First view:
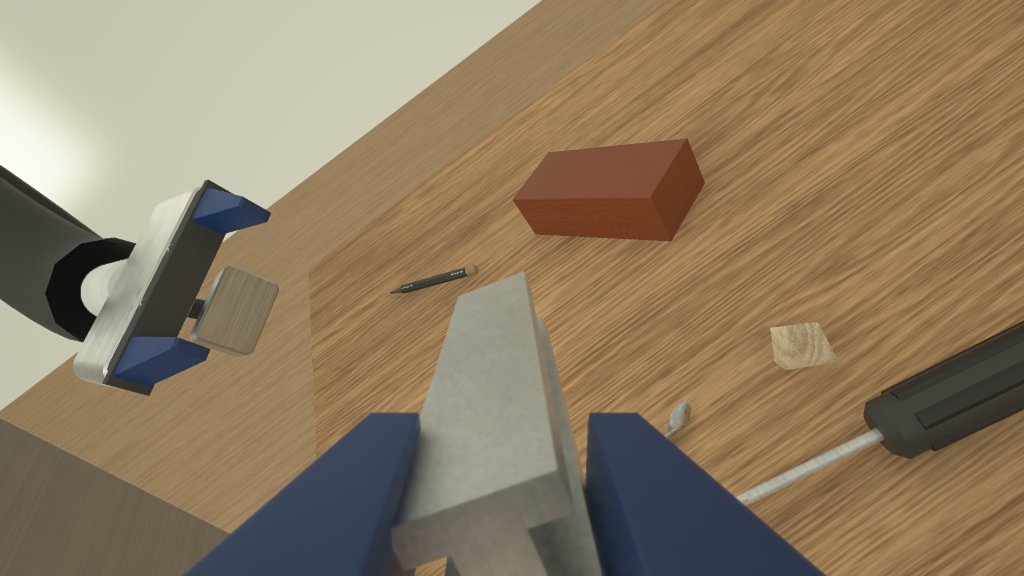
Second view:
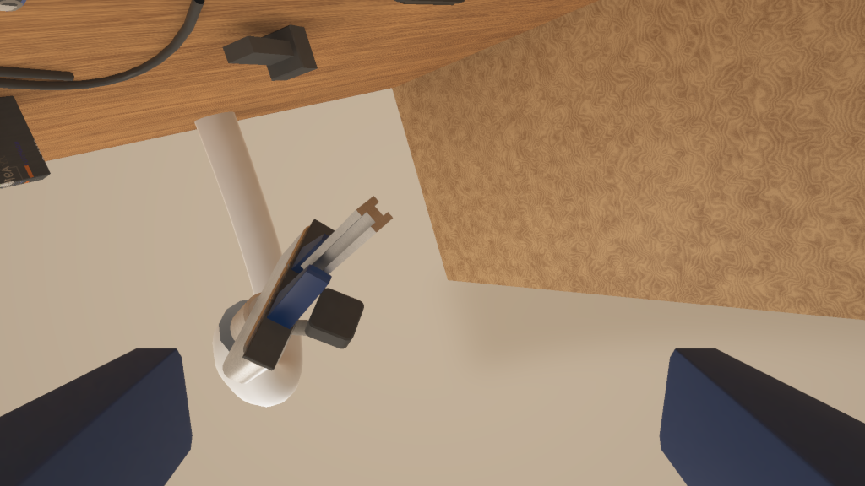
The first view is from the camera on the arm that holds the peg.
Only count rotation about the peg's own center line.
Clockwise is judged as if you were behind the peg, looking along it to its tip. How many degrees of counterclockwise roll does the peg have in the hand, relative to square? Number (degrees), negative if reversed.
22
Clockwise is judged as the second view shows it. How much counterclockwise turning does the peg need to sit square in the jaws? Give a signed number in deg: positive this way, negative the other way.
22
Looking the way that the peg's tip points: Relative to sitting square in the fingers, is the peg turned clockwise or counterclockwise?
counterclockwise
